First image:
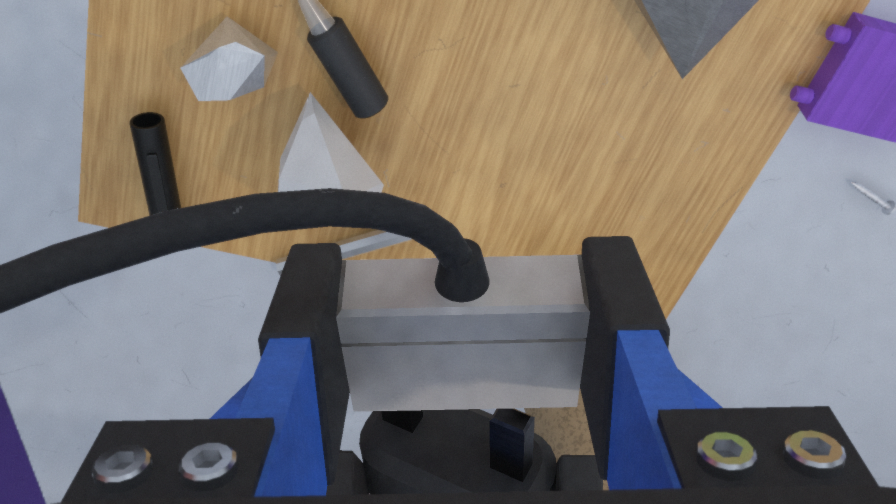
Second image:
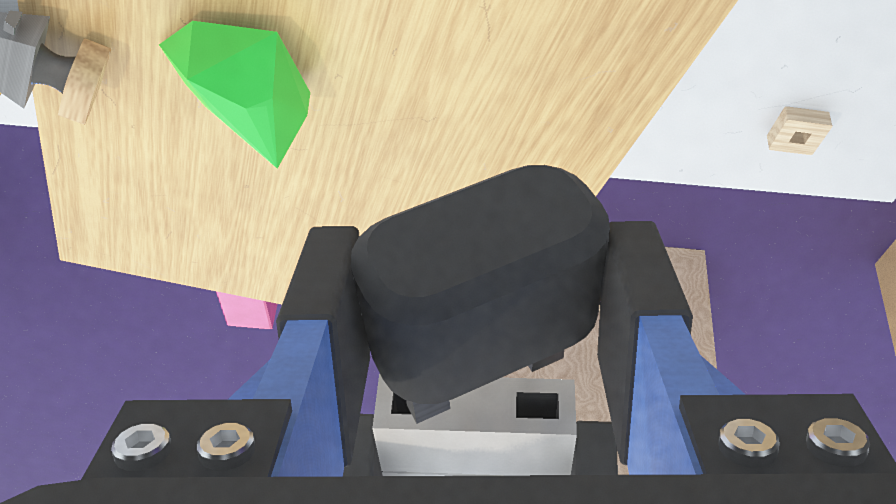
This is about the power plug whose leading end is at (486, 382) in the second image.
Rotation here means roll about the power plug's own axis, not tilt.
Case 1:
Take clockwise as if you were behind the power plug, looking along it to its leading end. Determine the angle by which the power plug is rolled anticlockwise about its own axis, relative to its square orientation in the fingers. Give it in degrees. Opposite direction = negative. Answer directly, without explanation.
+26

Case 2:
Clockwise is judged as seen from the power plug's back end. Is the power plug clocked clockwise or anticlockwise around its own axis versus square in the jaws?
Anticlockwise

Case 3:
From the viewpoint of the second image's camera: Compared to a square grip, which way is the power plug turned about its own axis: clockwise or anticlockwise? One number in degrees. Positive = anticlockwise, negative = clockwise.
+26

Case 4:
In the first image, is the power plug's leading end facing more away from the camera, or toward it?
Toward

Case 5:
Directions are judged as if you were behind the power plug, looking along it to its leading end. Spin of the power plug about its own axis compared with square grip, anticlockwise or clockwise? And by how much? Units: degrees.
26° anticlockwise

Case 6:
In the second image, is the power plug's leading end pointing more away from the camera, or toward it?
Away
